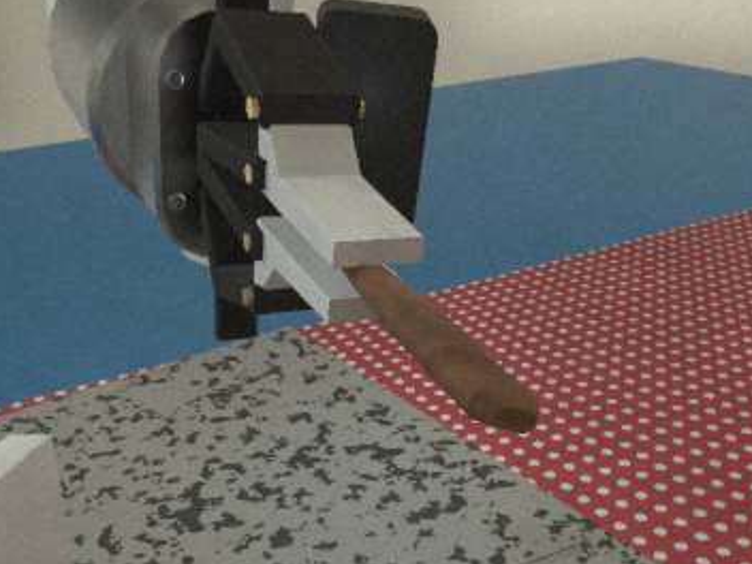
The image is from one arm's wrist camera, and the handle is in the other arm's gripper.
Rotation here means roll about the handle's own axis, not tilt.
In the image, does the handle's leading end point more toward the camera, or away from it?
Toward
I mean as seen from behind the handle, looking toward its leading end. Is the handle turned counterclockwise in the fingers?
Yes
